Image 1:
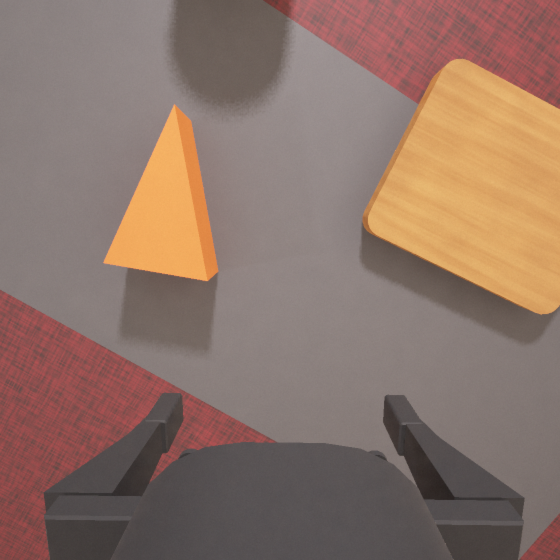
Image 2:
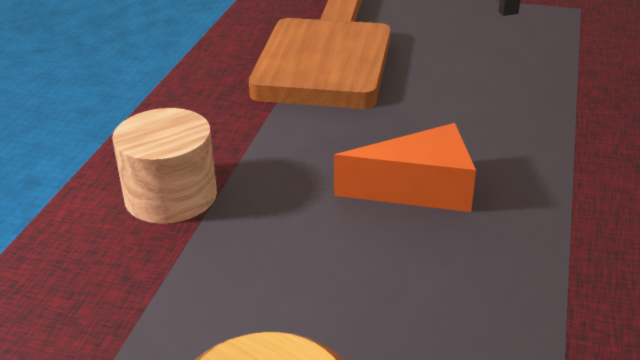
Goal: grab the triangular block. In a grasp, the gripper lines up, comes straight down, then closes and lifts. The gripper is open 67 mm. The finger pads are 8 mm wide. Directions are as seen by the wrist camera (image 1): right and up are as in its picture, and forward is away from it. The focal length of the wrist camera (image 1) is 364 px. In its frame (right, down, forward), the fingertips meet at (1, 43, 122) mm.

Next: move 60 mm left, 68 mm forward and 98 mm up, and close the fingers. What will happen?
It's held firmly, and lifts cleanly.

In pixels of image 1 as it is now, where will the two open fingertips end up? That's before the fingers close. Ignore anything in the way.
(102, 173) and (230, 173)
